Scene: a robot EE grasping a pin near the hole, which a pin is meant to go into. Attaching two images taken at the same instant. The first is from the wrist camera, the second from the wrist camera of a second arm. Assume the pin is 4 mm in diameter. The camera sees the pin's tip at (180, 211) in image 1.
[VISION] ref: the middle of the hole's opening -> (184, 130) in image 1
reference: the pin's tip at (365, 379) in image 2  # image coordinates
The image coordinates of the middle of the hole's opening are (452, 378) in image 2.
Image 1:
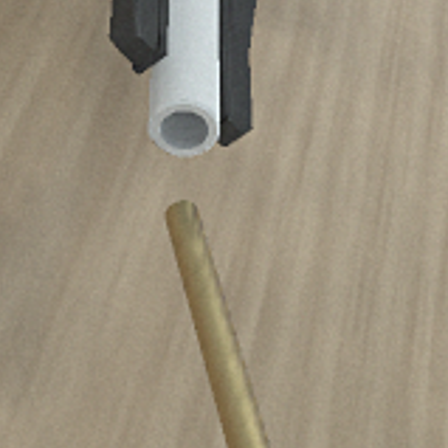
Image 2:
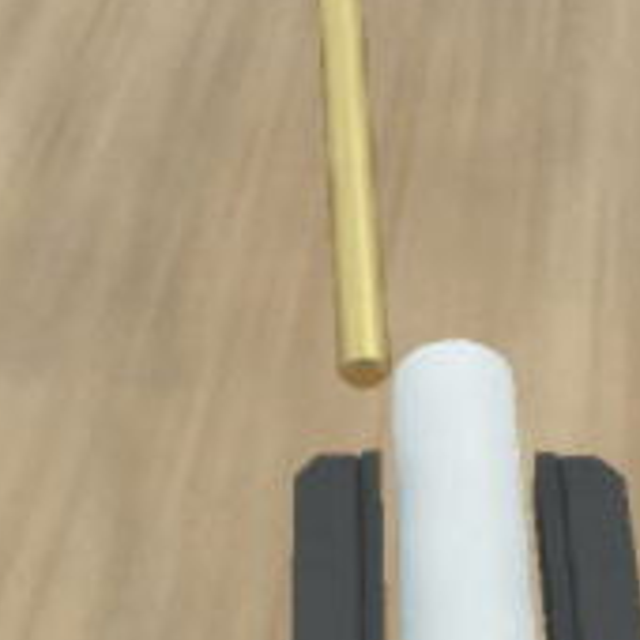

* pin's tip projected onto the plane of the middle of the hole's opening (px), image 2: (366, 431)
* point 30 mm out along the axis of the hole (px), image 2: (435, 89)
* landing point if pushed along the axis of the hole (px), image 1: (181, 185)
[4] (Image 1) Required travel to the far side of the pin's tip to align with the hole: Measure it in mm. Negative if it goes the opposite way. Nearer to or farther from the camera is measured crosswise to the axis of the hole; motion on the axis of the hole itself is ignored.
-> -8.3
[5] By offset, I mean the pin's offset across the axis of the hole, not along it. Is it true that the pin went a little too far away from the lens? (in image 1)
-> Yes
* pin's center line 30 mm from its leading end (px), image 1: (231, 387)
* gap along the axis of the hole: 4.7 mm
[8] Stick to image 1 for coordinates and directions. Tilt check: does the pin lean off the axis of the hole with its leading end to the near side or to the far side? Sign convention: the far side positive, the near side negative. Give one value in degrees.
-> 5
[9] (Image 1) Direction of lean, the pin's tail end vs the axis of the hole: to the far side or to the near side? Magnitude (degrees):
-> near side, 5°
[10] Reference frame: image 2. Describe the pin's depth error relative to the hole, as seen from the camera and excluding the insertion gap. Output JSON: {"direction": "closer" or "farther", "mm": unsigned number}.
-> {"direction": "farther", "mm": 5.4}
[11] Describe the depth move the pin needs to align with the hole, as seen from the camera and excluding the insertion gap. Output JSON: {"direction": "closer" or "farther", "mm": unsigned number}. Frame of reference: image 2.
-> {"direction": "closer", "mm": 5.4}
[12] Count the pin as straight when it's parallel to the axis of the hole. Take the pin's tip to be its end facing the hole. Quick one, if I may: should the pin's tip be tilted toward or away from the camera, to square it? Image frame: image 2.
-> Toward
